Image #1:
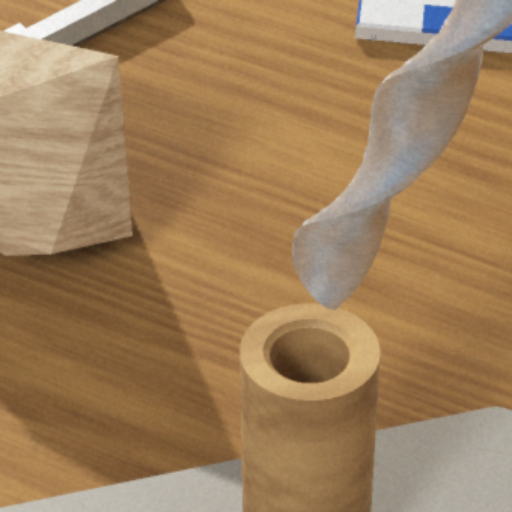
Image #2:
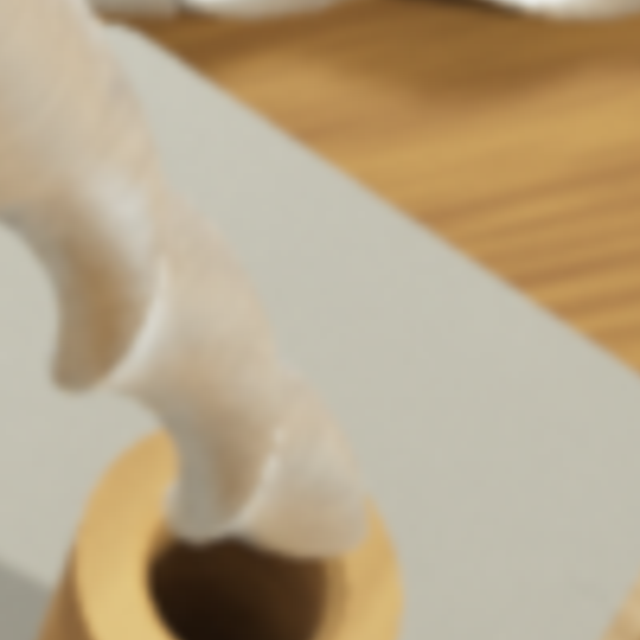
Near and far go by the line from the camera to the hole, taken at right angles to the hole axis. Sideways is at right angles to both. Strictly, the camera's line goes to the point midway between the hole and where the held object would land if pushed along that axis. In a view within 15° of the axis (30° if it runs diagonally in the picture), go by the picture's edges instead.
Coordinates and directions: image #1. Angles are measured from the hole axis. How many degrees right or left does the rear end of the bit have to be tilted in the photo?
20.3° left.

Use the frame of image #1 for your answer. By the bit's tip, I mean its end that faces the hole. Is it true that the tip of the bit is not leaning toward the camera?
Yes

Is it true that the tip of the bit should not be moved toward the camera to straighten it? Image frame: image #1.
No

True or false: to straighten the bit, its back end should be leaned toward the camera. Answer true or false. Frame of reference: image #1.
false

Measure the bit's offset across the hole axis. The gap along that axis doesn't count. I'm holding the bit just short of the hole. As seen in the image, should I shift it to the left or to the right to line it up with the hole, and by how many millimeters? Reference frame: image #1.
To the left, 0.6 mm

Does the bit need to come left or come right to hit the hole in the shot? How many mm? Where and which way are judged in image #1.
Left, 0.6 mm
